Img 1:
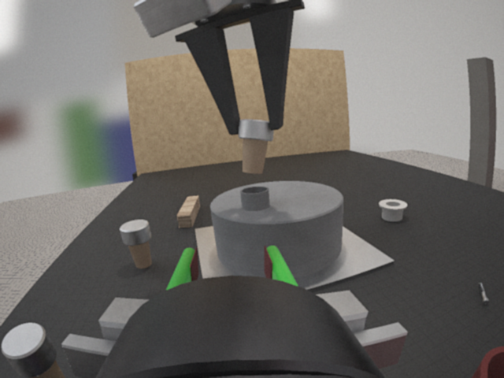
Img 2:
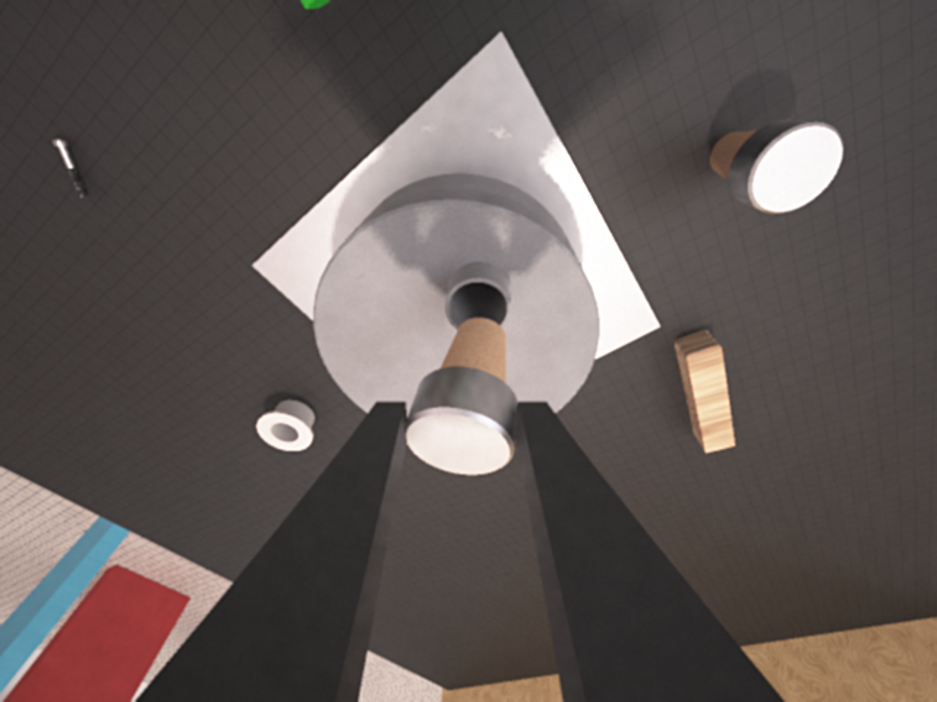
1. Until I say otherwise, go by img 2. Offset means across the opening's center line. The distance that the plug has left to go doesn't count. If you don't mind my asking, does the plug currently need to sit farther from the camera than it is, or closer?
closer
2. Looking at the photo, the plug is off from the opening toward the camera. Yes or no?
No
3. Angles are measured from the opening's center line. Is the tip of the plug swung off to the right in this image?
Yes.
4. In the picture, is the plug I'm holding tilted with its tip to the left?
No
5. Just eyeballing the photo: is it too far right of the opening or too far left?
It's too far right.
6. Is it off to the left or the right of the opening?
right
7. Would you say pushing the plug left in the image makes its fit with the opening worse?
No
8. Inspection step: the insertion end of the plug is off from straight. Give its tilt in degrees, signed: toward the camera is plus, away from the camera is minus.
8°
